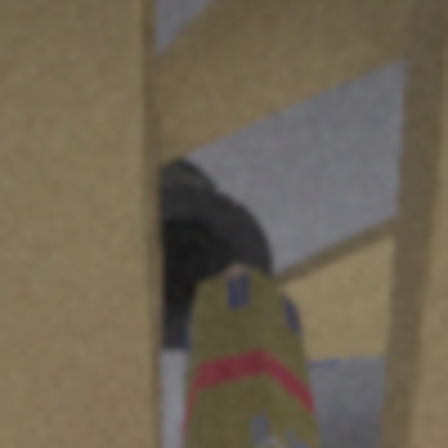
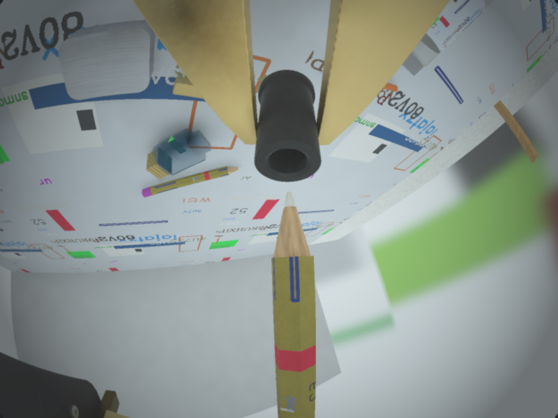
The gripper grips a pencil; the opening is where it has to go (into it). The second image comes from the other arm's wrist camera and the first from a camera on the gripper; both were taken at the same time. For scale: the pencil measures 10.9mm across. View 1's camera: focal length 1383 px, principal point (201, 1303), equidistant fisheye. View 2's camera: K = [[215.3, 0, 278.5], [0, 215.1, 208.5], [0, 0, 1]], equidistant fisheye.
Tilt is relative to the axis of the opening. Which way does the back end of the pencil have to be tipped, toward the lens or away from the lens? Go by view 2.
Toward the lens
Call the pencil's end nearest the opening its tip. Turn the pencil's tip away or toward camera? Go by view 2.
away
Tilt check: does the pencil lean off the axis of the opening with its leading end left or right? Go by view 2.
left
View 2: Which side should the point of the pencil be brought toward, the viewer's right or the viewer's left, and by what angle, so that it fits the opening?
The viewer's right, 2.1°
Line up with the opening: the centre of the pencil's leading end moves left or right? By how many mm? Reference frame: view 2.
0 mm
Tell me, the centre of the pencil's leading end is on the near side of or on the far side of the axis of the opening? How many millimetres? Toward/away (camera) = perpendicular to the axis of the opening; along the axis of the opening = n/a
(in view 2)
near side, 5 mm
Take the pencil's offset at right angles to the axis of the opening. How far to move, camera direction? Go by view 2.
5 mm away from the camera.
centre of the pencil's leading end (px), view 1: (239, 269)
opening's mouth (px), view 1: (181, 269)
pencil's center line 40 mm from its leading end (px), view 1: (247, 406)
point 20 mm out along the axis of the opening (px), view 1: (210, 299)
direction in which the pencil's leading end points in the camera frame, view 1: [0.01, -0.87, 0.50]
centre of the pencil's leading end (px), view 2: (289, 192)
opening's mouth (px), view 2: (287, 164)
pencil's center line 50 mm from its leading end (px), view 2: (295, 377)
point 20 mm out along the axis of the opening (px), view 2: (288, 224)
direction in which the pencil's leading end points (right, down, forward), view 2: [-0.03, -0.97, 0.24]
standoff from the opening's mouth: 13 mm
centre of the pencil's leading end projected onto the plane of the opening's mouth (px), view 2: (288, 154)
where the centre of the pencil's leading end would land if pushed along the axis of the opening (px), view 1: (218, 252)
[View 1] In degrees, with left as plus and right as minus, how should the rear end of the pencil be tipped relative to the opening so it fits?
-9.3°
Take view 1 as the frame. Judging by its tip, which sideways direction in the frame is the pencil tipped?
Right
